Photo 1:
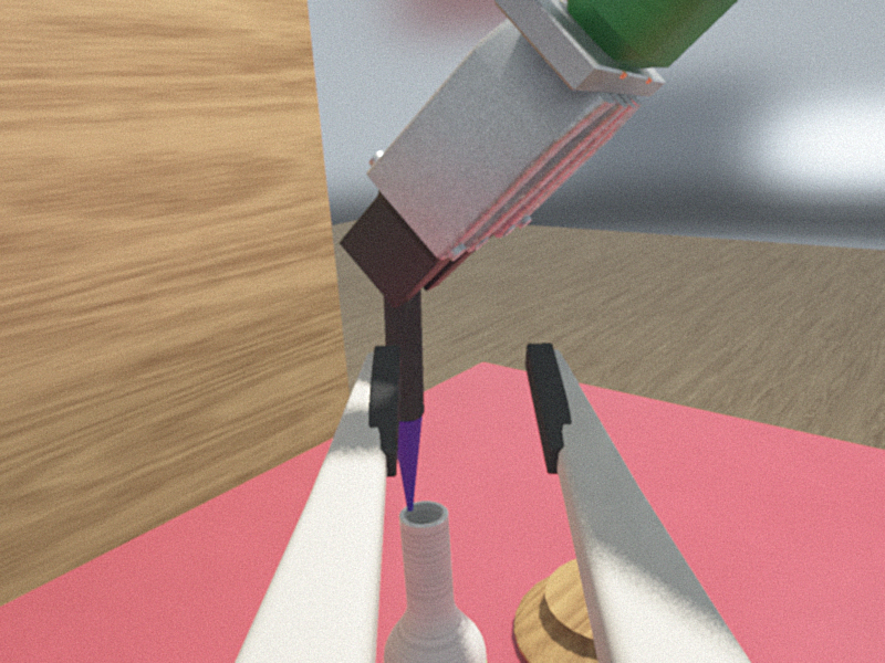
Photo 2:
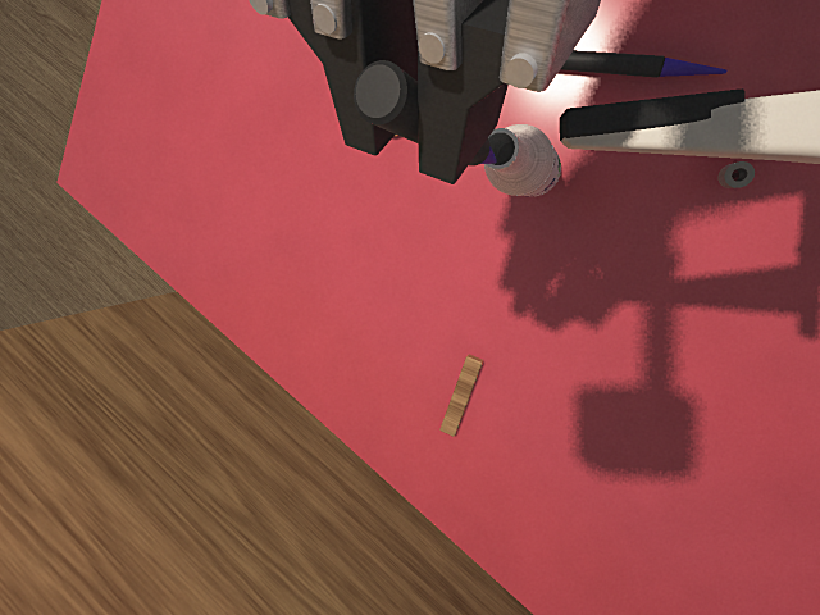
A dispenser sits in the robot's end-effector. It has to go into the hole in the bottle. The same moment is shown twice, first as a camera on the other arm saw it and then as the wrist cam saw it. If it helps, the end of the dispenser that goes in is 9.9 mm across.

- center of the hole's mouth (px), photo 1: (423, 513)
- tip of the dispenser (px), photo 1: (410, 509)
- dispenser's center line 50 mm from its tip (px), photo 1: (404, 361)
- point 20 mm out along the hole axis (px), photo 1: (419, 456)
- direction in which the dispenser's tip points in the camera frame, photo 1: [0.02, 0.96, 0.29]
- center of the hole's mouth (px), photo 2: (498, 148)
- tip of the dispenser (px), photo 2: (494, 160)
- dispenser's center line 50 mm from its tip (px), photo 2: (459, 140)
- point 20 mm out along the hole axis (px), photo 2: (489, 142)
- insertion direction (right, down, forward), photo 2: [0.36, -0.22, 0.91]
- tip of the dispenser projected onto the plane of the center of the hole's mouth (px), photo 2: (494, 160)
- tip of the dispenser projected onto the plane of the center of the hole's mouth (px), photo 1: (410, 510)

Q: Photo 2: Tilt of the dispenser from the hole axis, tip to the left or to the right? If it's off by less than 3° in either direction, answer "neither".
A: neither

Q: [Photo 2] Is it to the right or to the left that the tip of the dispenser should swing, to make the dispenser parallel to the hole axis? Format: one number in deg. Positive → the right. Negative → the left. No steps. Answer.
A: -1

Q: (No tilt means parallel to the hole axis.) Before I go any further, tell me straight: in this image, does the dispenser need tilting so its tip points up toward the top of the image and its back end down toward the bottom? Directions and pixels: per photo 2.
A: Yes

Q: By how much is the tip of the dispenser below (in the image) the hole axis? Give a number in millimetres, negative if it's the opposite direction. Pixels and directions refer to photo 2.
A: +4

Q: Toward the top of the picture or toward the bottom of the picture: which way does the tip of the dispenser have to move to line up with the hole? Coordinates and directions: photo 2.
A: up

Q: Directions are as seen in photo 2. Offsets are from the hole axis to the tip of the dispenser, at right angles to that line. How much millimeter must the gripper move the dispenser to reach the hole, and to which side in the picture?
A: 2 mm to the right

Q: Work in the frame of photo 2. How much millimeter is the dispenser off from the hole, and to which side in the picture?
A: 2 mm to the left
